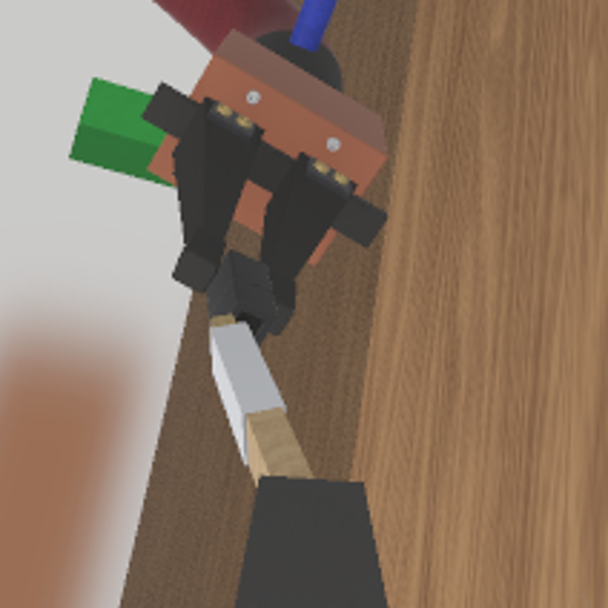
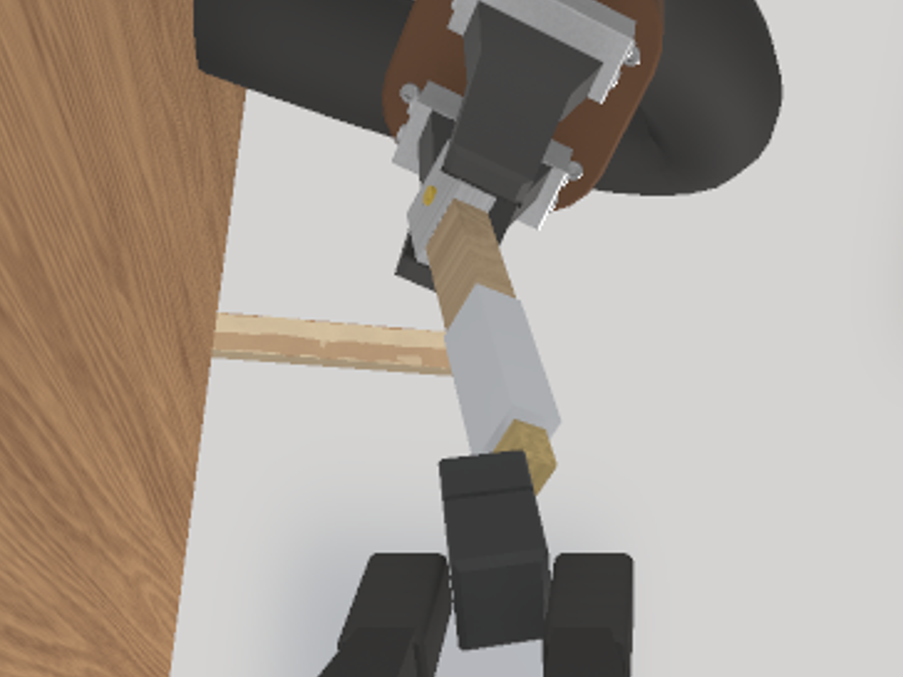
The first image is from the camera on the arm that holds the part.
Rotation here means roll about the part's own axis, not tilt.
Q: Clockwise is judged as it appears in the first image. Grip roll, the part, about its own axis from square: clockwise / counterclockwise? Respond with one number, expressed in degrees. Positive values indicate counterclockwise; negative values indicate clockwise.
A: 6

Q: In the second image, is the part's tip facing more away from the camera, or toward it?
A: Toward
